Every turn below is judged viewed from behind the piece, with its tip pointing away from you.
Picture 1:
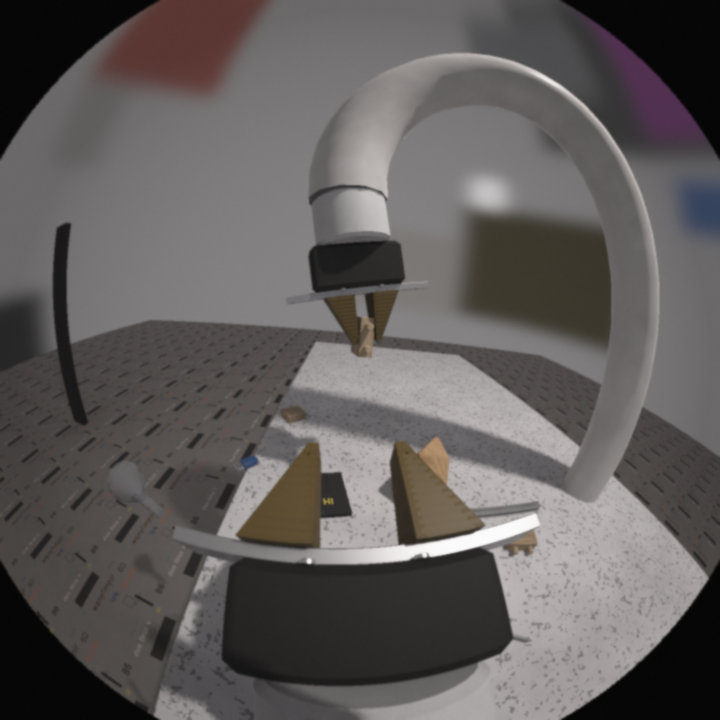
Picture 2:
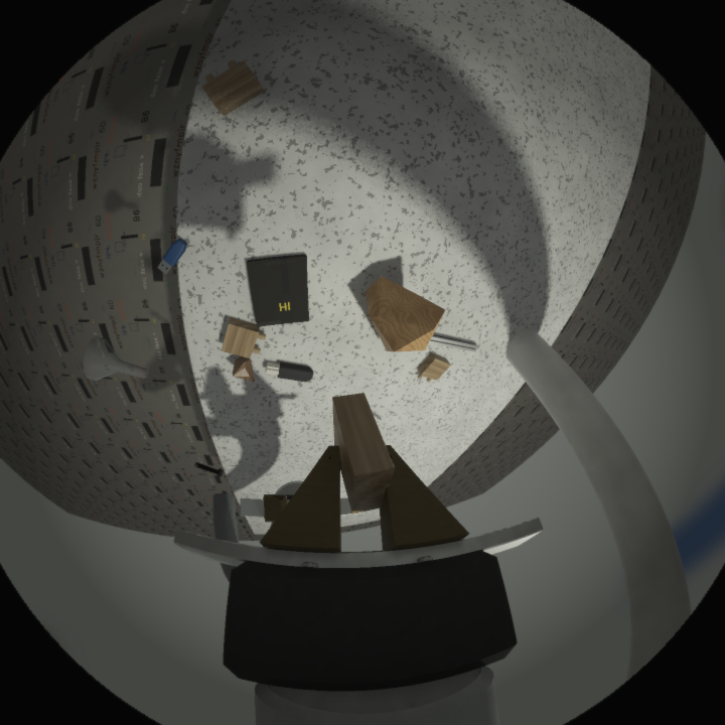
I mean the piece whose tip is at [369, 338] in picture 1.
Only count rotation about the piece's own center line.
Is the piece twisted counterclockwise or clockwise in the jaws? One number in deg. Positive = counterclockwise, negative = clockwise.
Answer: 12
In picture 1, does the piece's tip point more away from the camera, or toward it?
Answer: Toward
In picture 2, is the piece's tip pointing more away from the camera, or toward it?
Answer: Away
